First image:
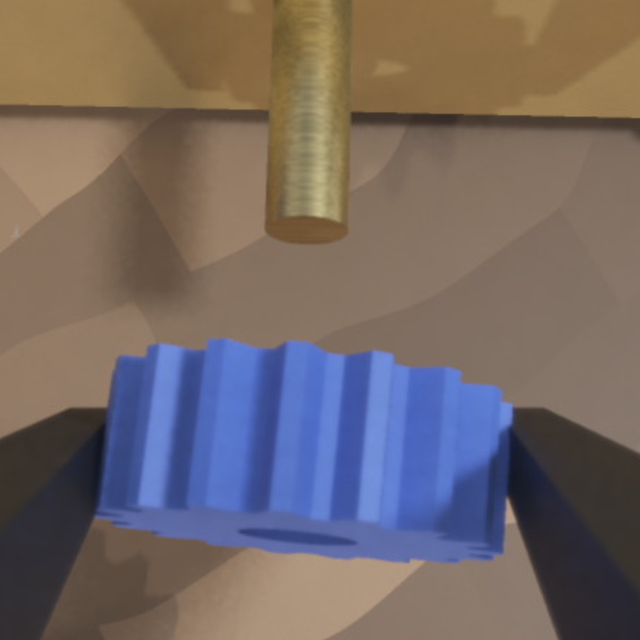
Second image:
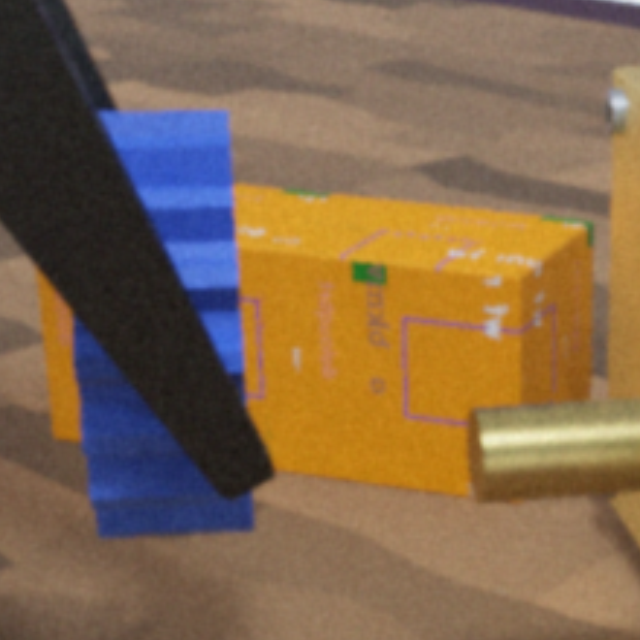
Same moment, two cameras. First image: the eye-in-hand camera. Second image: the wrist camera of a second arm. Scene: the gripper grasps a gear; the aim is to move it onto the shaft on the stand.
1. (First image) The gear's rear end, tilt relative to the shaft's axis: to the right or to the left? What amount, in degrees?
left, 4 degrees

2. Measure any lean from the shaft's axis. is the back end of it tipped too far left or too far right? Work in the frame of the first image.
left

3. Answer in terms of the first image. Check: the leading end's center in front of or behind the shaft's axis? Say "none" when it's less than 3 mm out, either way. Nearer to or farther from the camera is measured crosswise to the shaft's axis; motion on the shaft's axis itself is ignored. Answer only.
in front

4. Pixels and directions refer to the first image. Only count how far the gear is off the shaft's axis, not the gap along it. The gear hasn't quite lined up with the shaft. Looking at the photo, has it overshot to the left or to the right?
It has overshot to the right.

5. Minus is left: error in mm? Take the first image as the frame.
1.3 mm
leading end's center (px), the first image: (311, 393)
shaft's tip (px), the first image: (306, 230)
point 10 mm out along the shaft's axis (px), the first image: (304, 297)
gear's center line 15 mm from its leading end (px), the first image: (299, 514)
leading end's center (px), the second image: (241, 324)
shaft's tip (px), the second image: (475, 456)
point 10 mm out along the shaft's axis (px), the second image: (396, 461)
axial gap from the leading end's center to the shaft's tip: 28.2 mm
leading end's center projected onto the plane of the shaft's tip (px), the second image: (476, 312)
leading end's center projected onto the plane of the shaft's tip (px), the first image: (317, 179)

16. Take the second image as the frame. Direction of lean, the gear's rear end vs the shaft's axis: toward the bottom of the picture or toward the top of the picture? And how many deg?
up, 1 degree

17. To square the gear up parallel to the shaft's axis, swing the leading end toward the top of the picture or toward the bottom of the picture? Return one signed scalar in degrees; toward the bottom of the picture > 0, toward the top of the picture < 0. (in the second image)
-1
